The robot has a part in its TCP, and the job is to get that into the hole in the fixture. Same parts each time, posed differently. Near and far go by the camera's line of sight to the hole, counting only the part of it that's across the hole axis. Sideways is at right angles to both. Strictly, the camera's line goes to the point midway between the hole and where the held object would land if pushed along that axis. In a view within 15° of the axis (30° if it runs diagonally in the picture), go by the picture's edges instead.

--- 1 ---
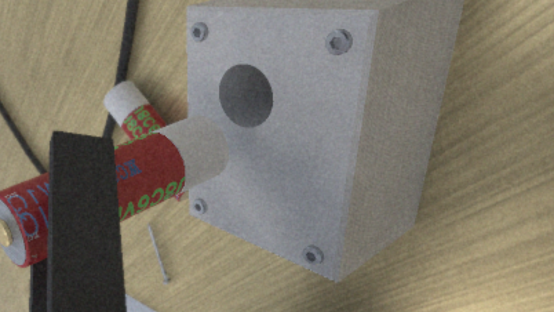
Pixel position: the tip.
(203, 146)
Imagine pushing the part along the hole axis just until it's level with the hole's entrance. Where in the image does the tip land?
(246, 127)

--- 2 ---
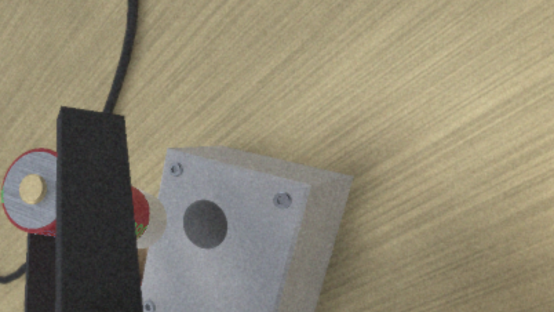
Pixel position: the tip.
(139, 220)
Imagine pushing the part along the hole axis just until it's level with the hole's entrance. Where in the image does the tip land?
(205, 206)

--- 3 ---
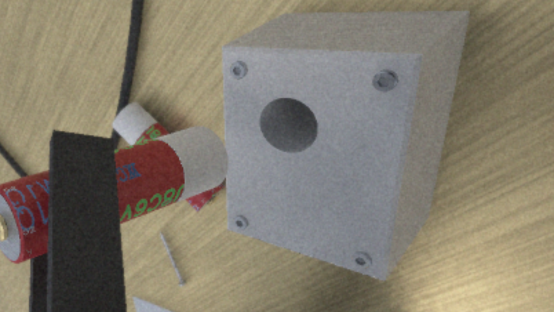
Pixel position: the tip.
(203, 157)
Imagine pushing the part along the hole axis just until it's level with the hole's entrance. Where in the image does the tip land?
(270, 108)

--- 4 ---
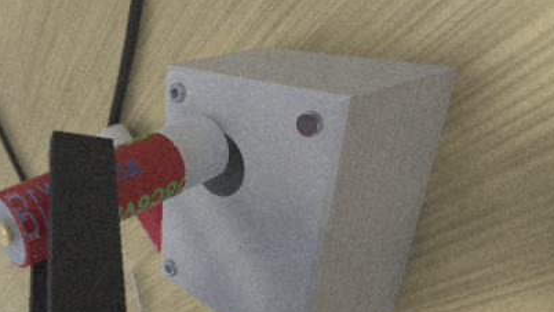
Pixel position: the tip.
(203, 146)
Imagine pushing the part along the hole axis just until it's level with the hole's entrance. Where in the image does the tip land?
(206, 145)
